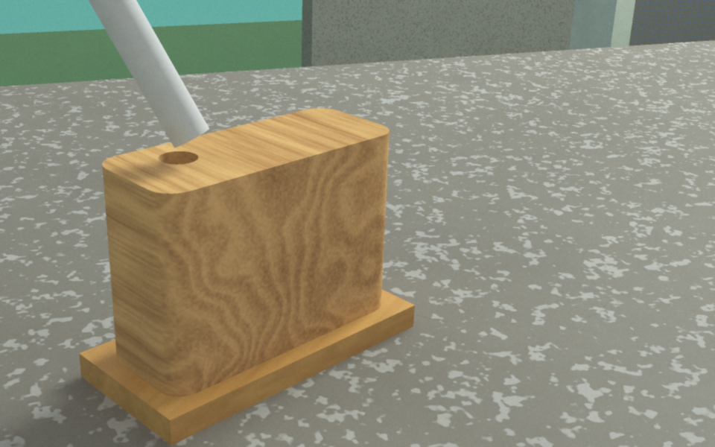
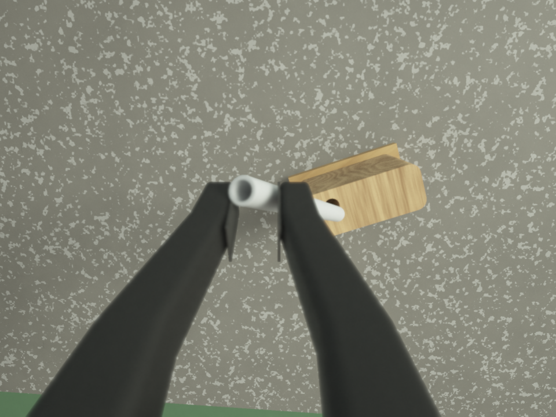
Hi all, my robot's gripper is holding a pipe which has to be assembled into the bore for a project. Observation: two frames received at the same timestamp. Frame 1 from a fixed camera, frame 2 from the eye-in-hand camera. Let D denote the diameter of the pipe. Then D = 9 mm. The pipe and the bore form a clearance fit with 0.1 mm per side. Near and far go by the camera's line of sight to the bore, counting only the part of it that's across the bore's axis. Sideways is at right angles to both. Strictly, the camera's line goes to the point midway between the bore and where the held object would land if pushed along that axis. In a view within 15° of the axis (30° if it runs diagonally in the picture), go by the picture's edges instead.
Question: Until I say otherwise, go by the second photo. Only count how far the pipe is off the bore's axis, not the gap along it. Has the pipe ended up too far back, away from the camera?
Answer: Yes
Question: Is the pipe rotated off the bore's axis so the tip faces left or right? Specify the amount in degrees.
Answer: Right, 10°
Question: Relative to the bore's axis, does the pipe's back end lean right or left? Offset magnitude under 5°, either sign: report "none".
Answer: Left
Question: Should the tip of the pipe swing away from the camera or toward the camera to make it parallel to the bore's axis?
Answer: Toward
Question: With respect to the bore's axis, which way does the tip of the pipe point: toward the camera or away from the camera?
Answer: Away
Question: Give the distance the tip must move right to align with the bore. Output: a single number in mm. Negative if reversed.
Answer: -0.1
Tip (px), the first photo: [191, 137]
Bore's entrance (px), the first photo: [178, 157]
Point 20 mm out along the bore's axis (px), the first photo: [174, 73]
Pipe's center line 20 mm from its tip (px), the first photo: [146, 59]
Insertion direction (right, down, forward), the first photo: [-0.04, 0.92, 0.40]
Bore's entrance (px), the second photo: [332, 205]
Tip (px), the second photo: [337, 214]
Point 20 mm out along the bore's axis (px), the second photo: [337, 215]
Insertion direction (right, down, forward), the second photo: [0.00, -0.27, 0.96]
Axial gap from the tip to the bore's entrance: 5.6 mm
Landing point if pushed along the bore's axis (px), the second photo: [335, 211]
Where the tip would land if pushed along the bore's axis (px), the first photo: [192, 161]
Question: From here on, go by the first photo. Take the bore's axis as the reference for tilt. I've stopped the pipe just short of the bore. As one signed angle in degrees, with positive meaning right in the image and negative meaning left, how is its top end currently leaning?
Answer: -28°
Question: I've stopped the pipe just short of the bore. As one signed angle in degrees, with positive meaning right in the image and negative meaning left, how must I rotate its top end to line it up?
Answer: 28°
